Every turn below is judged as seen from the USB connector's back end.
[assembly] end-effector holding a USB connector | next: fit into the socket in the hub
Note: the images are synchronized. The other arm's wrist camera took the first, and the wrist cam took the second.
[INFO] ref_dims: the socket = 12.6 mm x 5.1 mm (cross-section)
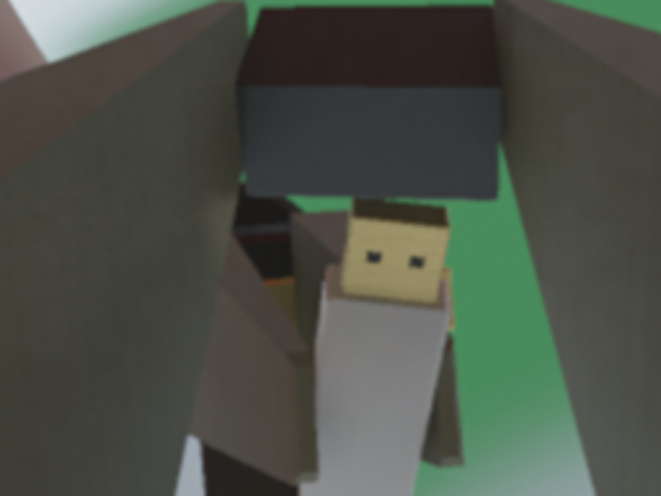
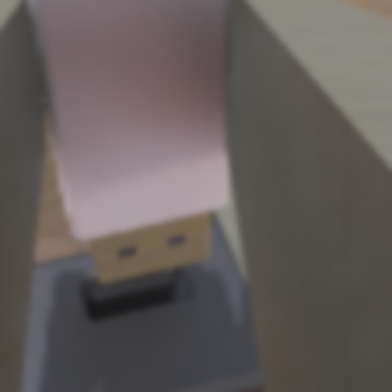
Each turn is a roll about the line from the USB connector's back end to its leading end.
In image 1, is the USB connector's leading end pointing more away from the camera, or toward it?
Toward
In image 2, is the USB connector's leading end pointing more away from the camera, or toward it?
Away
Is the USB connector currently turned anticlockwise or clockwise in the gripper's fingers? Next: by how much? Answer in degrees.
13° anticlockwise
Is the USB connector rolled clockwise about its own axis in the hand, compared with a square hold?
No
